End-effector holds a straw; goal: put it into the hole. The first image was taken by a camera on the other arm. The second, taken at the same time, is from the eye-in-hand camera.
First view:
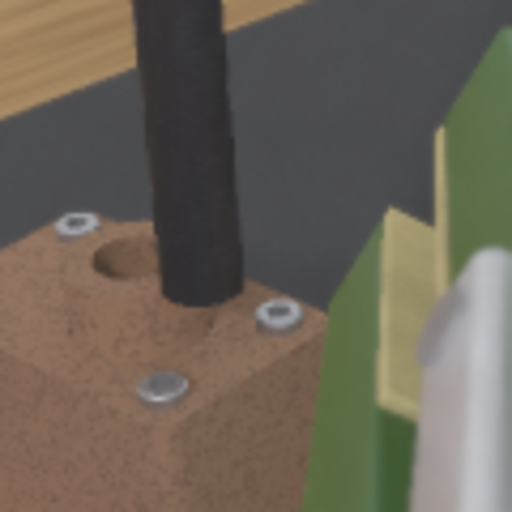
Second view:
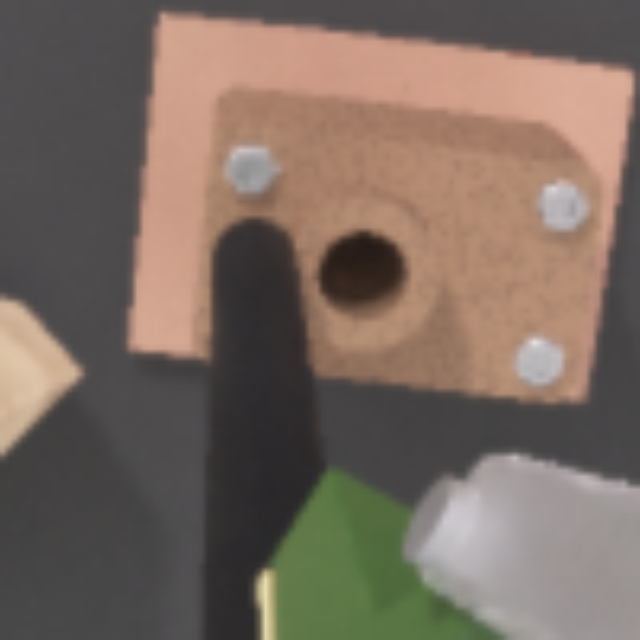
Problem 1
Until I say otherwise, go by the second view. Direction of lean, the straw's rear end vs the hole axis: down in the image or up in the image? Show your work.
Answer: Leading end at [254, 259]
50 mm back along its center line: [261, 385]
If it were straight, that would be at [256, 367]
The difference has a component of 17.5 px down in the image
At about 9.72 px/mm, that's 17.5 / 9.72 = 1.8 mm
Its rear end leans asin(1.8 / 50) = 2° that way, so its leading end points up in the image
Final answer: down
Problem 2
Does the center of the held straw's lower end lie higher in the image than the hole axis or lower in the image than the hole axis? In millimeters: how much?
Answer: 1.8 mm higher
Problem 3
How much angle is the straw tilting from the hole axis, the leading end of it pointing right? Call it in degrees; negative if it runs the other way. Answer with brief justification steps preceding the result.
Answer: Leading end at [254, 259]
50 mm back along its center line: [261, 385]
If it were straight, that would be at [256, 367]
The difference has a component of 5.6 px right
At about 10.12 px/mm, that's 5.6 / 10.12 = 0.6 mm
Its rear end leans asin(0.6 / 50) = 1° that way, so its leading end points left
Final answer: -1
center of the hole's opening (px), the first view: [134, 257]
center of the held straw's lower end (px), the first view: [202, 286]
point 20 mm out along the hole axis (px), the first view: [116, 117]
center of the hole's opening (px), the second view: [363, 275]
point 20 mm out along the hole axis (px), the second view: [372, 314]
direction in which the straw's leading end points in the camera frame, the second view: [0.08, -0.43, 0.90]
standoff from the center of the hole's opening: 0.9 mm
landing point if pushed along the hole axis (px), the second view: [254, 257]
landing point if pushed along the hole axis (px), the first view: [203, 292]
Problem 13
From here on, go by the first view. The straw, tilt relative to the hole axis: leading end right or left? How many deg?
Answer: 1 deg left
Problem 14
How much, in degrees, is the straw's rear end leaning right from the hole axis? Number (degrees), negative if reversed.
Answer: 1
